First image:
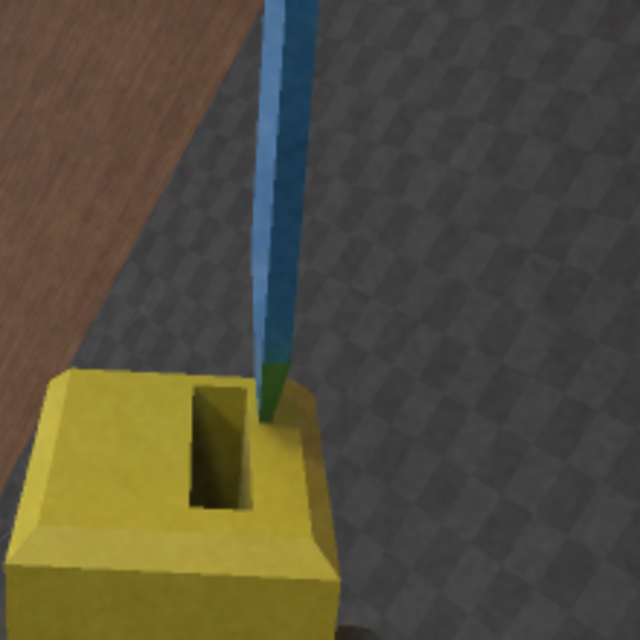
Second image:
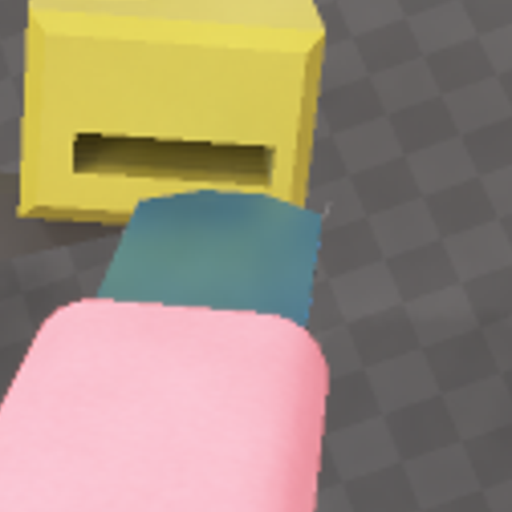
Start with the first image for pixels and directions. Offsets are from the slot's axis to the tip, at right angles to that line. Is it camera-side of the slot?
No.

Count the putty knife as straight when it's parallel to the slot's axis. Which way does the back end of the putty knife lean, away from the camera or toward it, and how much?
Toward the camera, 8 degrees.

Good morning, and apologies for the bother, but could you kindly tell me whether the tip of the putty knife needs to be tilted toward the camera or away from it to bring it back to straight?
Toward

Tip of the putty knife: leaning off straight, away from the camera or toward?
Away

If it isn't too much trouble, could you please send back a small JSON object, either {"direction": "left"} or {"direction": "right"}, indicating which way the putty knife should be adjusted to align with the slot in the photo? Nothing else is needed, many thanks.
{"direction": "left"}

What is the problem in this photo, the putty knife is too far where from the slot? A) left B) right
B

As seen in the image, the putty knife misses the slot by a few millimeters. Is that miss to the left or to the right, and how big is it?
To the right, 3 mm
